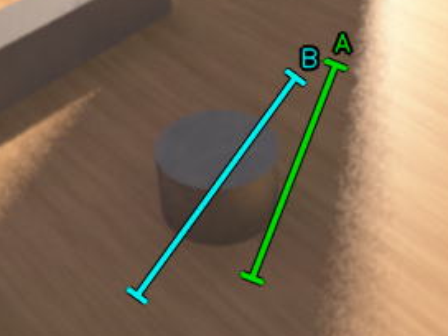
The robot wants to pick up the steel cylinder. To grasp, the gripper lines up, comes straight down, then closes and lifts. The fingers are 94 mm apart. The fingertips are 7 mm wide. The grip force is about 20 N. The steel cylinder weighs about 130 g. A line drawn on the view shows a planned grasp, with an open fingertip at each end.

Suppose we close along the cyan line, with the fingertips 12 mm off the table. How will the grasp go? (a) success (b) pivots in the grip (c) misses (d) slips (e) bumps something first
a
